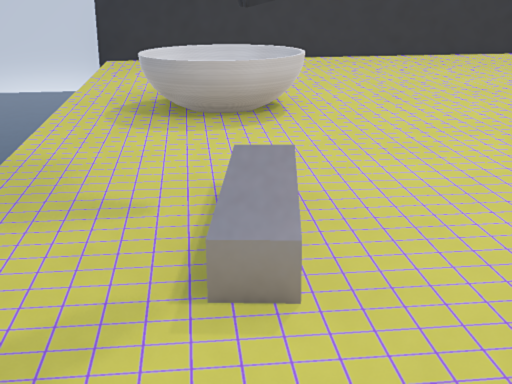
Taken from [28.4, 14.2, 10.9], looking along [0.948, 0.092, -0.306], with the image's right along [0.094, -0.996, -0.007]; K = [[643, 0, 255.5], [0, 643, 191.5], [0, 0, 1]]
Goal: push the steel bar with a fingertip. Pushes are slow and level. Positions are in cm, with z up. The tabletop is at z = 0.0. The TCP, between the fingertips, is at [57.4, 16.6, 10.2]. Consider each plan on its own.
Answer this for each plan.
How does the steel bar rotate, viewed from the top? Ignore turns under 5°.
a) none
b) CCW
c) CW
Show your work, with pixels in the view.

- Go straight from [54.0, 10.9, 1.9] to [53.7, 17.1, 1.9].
Center of mass: [260, 206]
Path: [395, 209] to [245, 208]
Looking along the push, its line passes 2.3 cm left of the center of mass.
Pushing on the left turns it clockwise.
Answer: c

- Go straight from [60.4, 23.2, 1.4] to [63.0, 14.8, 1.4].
Center of mass: [260, 206]
Path: [145, 173] to [305, 163]
Looking along the push, its line passes 6.1 cm left of the center of mass.
Pushing on the left turns it clockwise.
Answer: c

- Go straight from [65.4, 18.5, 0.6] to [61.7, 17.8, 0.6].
Center of mass: [260, 206]
Path: [244, 164] to [249, 182]
The line of the push goes through the center of mass.
That leaves almost no lever to turn it.
Answer: a

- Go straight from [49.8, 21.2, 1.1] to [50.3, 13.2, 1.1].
Center of mass: [260, 206]
Path: [124, 261] to [340, 263]
Looking along the push, its line passes 5.9 cm right of the center of mass.
Pushing on the right turns it counterclockwise.
Answer: b

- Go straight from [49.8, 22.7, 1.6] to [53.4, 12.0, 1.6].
Center of mass: [260, 206]
Path: [83, 248] to [367, 221]
Looking along the push, its line passes 3.9 cm right of the center of mass.
Pushing on the right turns it counterclockwise.
Answer: b

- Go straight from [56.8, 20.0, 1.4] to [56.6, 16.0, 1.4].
Center of mass: [260, 206]
Path: [191, 196] to [275, 199]
Looking along the push, its line passes 0.7 cm left of the center of mass.
Pushing on the left turns it clockwise.
Answer: c
